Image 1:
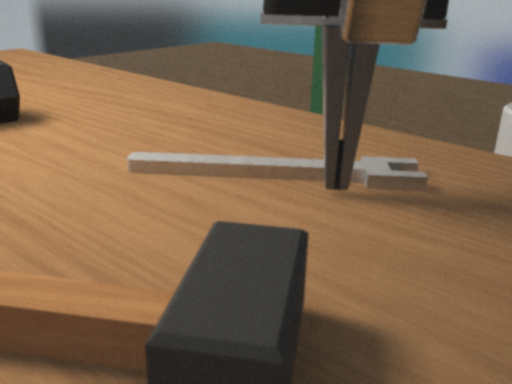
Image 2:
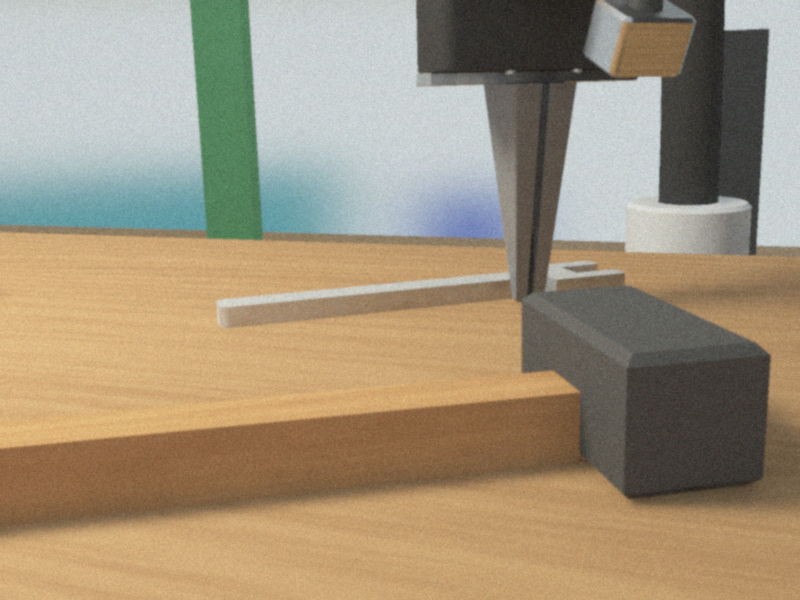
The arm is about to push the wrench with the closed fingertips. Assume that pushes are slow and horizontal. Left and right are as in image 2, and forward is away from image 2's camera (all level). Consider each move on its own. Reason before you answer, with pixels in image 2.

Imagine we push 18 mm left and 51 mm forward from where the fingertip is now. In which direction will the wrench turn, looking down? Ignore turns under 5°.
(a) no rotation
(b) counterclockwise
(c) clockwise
Center of mass: (442, 291)
Path: (528, 300) to (483, 280)
Looking along the push, its line passes 33 mm right of the center of mass.
Pushing on the right turns it counterclockwise.
Answer: b

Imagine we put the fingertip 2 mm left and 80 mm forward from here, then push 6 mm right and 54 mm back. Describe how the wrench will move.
Center of mass: (442, 291)
Path: (505, 269) to (528, 289)
Looking along the push, its line passes 46 mm left of the center of mass.
Pushing on the left turns it clockwise.
Answer: It slides, and turns clockwise by about 10° (seen from above).

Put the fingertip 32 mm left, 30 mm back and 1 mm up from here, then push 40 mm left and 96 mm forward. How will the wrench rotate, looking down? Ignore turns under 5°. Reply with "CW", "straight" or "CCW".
Center of mass: (442, 291)
Path: (469, 314) to (387, 276)
Looking along the push, its line passes 9 mm left of the center of mass.
Pushing on the left turns it clockwise.
Answer: CW
